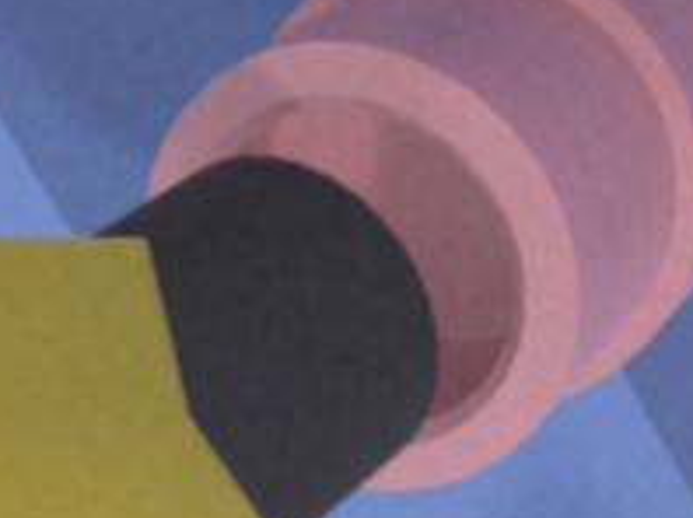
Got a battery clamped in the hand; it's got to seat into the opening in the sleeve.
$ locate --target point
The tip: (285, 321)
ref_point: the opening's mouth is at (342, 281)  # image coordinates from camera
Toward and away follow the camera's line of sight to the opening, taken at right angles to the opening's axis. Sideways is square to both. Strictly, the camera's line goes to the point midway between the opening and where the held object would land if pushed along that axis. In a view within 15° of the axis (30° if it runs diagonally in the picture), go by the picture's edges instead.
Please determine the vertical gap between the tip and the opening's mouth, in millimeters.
10 mm
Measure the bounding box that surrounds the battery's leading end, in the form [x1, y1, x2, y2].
[148, 153, 441, 474]
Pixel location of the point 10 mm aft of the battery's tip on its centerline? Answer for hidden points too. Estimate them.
(204, 380)
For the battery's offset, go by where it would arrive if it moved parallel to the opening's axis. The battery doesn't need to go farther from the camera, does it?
Yes, it does.
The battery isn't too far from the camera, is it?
No, it isn't.
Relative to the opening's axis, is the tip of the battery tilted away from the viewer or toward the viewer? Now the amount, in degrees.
toward, 4°
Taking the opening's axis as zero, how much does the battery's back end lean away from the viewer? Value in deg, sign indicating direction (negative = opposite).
4
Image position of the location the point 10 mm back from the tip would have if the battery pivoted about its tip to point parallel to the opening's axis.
(214, 379)
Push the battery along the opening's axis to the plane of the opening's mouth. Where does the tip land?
(349, 268)
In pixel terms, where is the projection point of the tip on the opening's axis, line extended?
(278, 334)
